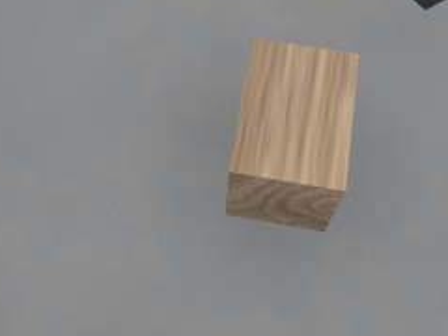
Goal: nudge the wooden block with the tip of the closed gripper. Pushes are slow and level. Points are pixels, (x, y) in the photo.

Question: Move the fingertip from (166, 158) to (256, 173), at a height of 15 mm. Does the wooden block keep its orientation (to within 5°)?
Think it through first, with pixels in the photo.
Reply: In the photo, it goes mostly right.
The center of mass is at (289, 137). Projected to the push's height, it's at (287, 144).
The push's line passes below the center of mass.
Pushing right, below the center of mass, turns it counterclockwise.
Answer: No.
